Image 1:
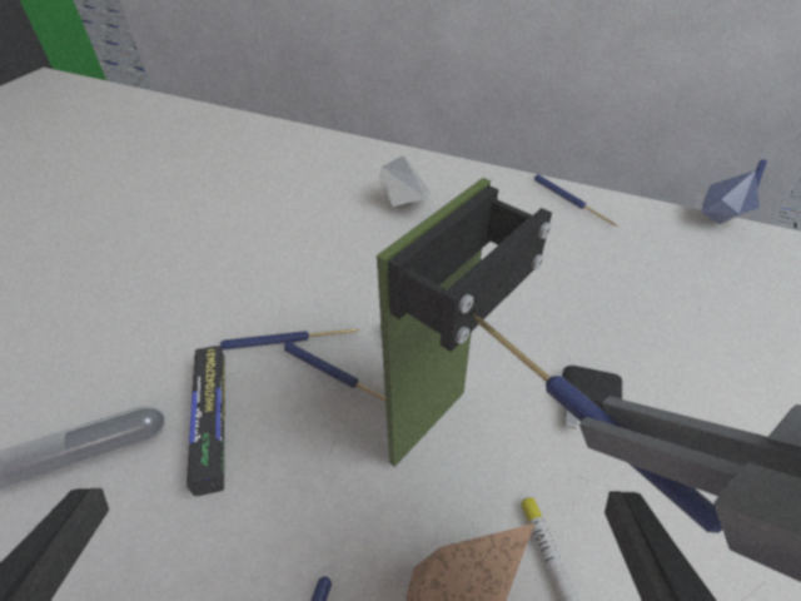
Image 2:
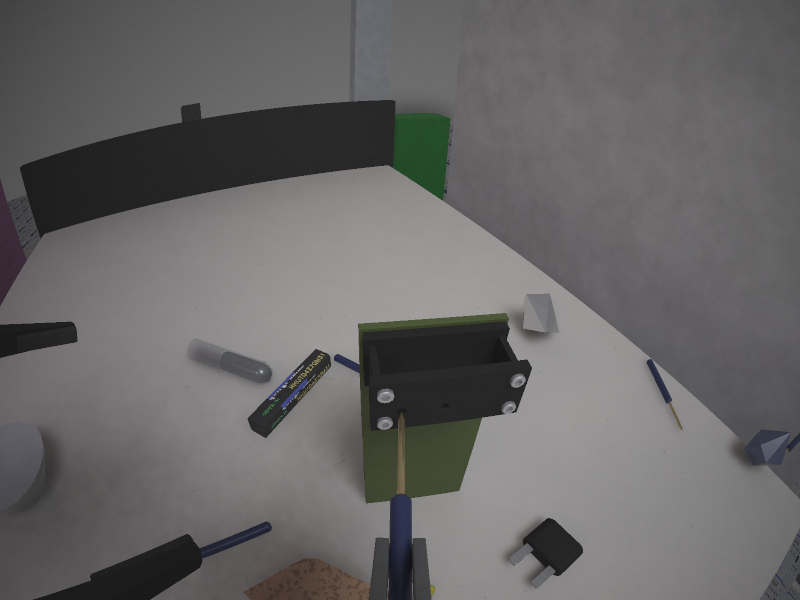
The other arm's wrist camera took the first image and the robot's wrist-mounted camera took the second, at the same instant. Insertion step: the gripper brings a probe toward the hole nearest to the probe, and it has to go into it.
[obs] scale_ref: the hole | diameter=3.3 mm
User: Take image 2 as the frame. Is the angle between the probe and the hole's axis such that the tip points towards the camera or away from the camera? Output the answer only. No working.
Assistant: towards
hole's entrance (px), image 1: (472, 313)
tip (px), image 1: (472, 314)
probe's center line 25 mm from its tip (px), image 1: (523, 358)
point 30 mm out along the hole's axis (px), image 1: (544, 355)
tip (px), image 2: (401, 412)
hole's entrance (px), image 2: (401, 411)
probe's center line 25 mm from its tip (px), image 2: (401, 467)
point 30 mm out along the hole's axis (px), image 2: (416, 476)
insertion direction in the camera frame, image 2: [-0.16, -0.57, 0.80]
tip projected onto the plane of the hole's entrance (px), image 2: (401, 412)
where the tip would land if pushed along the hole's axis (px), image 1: (472, 314)
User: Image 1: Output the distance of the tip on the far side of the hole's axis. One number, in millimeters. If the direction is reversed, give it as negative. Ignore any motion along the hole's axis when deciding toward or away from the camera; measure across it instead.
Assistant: 0
